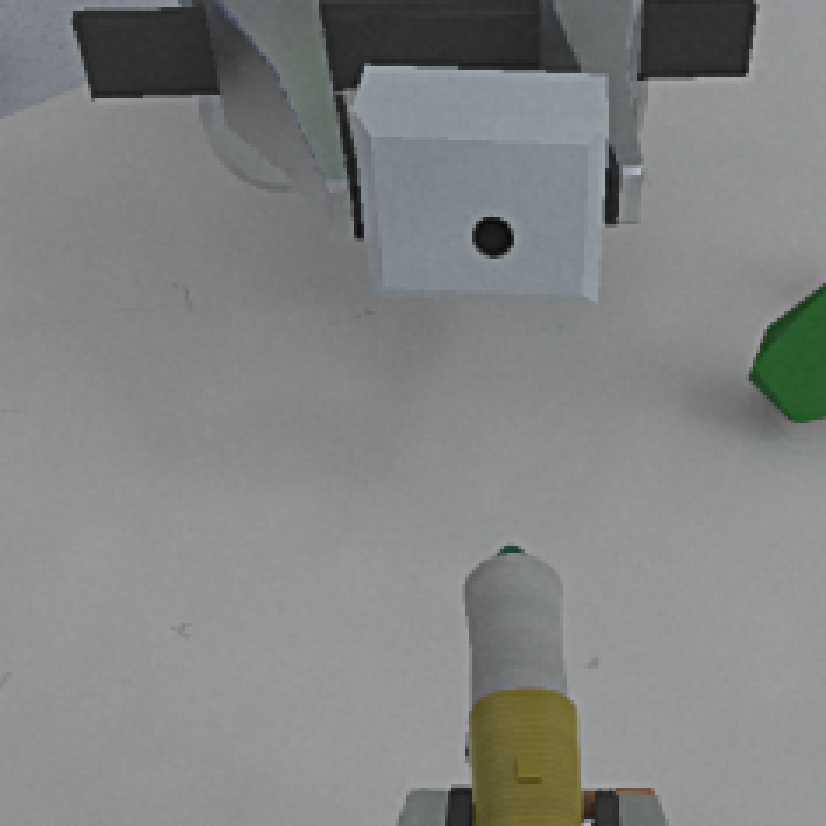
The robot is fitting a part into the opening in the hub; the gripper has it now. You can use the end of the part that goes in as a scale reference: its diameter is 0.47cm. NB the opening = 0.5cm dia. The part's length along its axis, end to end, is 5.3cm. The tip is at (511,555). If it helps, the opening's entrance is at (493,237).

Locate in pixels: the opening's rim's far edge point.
(492,256)
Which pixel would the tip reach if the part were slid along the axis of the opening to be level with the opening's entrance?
(525,258)
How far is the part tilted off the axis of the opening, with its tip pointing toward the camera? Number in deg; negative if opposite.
-1
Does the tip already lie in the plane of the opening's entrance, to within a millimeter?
No
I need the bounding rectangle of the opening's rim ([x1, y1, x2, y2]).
[473, 217, 512, 256]
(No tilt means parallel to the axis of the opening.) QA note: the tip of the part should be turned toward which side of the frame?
Right
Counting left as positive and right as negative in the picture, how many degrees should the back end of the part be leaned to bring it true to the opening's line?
4°
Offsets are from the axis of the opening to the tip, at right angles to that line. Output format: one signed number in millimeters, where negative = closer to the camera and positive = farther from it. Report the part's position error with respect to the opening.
2
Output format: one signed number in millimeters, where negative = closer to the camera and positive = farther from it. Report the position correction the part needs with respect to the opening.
-2
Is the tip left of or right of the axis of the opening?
Right
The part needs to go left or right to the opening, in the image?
Left
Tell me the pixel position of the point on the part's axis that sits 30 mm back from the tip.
(526,803)
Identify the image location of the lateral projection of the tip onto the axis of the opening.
(467,532)
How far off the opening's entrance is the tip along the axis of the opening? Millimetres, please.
59 mm
